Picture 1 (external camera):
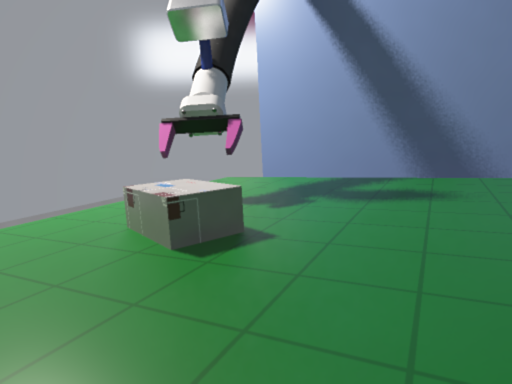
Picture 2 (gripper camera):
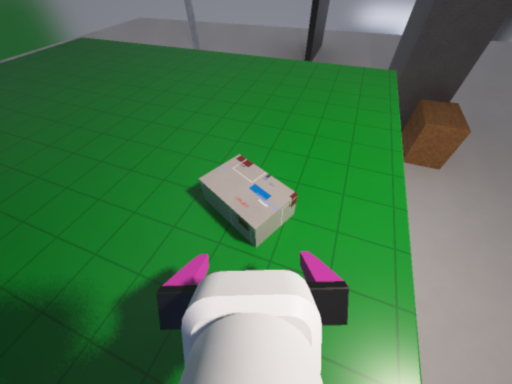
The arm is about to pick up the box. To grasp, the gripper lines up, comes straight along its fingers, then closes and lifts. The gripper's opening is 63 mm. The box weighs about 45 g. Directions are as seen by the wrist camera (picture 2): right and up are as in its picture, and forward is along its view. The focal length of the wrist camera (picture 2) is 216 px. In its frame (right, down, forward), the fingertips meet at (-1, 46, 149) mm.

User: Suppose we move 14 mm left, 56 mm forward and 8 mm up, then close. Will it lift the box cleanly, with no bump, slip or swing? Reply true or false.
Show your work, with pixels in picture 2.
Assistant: Open fingertips: (206, 232) and (272, 231)
Their height above the table: 20 mm
Way in: clear.
The fingers overlap it by 12 mm from their tips.
They meet a corner or a slope.
That's too steep for friction to hold.
Answer: false
